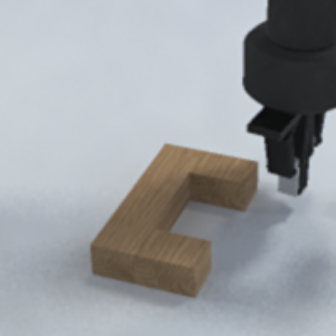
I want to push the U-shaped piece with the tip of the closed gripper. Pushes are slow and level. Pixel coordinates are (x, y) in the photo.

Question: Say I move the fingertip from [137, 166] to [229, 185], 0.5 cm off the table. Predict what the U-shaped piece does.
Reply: It slides, and turns clockwise by about 40° (seen from above).
